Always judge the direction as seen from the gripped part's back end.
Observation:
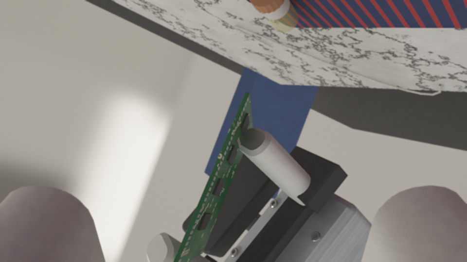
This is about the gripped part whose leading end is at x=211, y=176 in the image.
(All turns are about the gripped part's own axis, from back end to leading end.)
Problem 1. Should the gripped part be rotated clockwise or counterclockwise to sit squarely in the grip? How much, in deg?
counterclockwise, 18.1°

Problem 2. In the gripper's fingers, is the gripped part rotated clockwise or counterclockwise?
clockwise
